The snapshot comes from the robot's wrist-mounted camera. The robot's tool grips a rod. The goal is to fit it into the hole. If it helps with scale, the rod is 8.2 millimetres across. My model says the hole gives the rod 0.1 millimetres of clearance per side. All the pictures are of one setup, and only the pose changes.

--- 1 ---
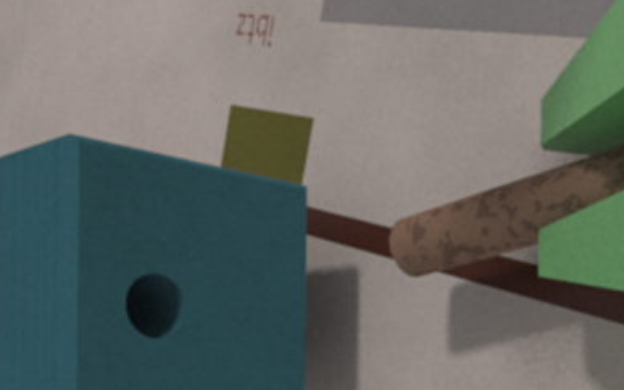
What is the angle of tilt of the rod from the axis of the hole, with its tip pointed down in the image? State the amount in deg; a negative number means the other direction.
7
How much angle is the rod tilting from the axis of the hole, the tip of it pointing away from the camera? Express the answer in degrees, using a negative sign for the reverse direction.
-3
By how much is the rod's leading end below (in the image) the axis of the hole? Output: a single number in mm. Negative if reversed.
-4.0
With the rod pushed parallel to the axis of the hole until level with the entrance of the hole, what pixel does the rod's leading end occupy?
x=317, y=259

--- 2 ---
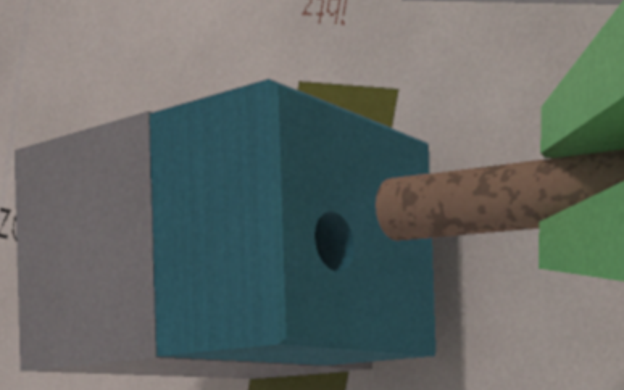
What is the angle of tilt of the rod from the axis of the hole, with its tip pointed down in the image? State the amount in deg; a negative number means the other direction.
-3
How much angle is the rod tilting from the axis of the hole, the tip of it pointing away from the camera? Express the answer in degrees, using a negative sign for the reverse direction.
1
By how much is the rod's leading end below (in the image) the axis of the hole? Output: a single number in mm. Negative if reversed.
-2.9
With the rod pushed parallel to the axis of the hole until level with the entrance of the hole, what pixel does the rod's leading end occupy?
x=331, y=221

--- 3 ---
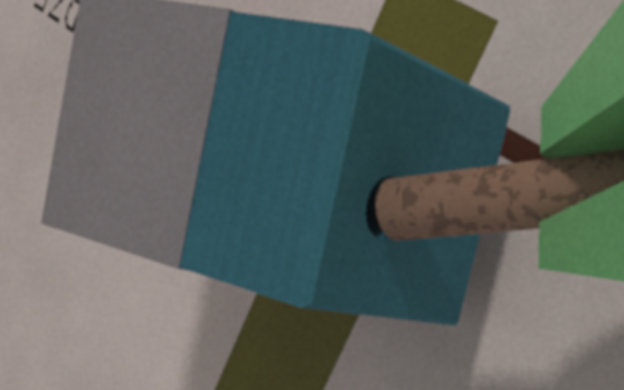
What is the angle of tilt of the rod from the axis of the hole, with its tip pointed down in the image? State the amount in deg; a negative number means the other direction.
16
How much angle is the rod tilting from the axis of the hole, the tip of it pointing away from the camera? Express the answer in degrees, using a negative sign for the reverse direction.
0
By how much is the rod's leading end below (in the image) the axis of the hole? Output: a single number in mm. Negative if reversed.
0.0
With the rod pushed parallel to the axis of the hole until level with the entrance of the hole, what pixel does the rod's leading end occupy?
x=386, y=207

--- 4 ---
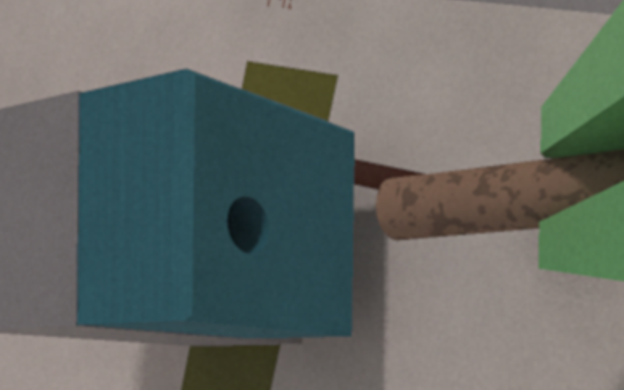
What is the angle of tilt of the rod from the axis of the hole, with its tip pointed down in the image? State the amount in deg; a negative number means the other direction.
0
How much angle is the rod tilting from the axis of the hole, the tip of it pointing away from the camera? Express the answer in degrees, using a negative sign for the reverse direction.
0
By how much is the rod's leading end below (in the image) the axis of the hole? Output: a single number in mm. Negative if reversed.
0.0
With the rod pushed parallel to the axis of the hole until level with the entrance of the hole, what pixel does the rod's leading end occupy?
x=248, y=225

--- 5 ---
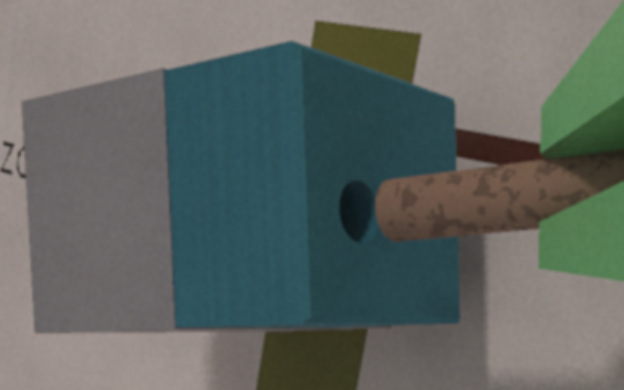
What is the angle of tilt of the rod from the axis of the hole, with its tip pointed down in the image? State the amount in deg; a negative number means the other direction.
0
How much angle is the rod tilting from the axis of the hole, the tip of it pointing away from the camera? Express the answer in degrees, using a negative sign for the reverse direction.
0
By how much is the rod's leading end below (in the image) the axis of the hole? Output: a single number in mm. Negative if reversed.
0.3
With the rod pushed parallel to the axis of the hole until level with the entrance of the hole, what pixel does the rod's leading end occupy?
x=366, y=213

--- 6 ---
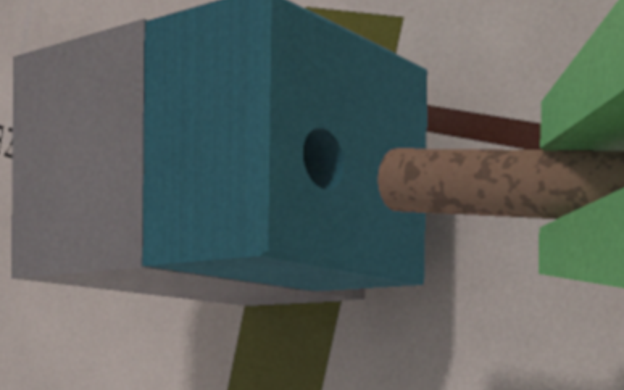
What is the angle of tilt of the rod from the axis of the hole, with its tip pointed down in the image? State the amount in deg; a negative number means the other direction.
-7
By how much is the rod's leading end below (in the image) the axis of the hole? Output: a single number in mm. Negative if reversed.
4.1
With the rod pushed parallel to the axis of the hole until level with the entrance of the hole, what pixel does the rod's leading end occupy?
x=327, y=189

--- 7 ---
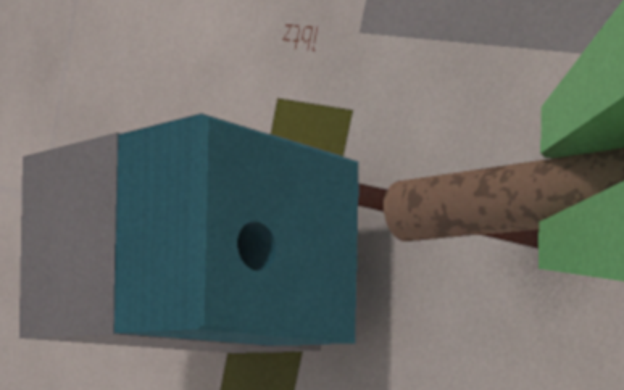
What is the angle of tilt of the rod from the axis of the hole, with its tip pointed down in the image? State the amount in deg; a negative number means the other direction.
0
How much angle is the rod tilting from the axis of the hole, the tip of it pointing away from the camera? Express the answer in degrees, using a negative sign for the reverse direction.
0
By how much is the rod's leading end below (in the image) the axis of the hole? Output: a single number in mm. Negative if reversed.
-2.4
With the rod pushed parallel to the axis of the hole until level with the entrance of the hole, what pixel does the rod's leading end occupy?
x=205, y=237

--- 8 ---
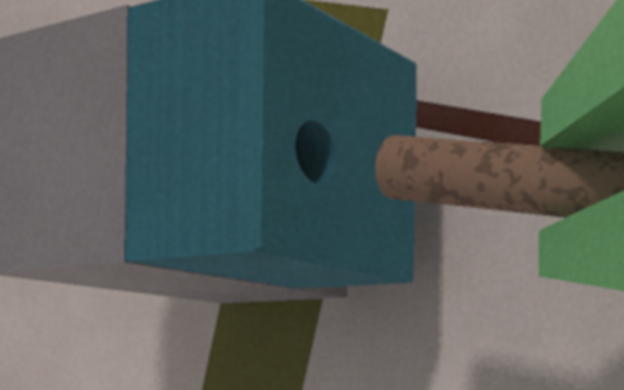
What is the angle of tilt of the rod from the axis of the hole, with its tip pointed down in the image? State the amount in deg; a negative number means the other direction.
-9
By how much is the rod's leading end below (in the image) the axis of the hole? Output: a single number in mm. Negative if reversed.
3.2
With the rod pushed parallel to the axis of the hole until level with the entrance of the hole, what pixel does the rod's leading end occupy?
x=327, y=175
